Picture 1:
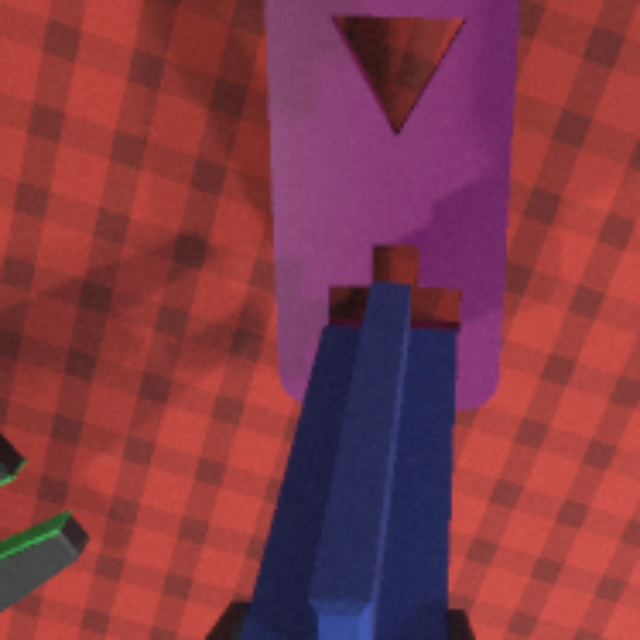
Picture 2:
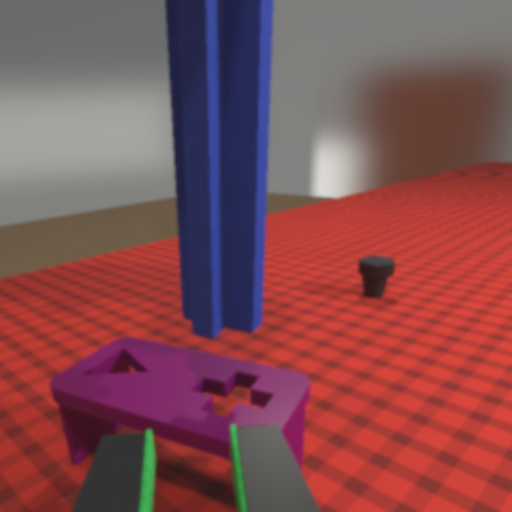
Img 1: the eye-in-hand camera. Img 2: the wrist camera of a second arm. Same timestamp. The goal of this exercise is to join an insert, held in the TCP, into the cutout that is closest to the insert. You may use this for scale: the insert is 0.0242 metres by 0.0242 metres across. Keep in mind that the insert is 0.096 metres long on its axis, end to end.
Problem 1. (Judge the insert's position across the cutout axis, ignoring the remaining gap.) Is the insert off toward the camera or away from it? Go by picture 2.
away
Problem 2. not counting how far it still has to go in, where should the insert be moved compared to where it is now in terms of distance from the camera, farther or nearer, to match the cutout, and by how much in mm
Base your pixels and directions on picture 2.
nearer, 1 mm
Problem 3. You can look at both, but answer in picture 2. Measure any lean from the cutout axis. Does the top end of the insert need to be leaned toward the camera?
No
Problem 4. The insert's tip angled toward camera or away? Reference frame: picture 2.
away
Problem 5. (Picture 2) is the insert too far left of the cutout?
yes
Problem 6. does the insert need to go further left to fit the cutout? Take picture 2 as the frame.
no
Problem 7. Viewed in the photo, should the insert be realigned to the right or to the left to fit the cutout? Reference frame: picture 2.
Right
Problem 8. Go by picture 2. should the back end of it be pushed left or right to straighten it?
left
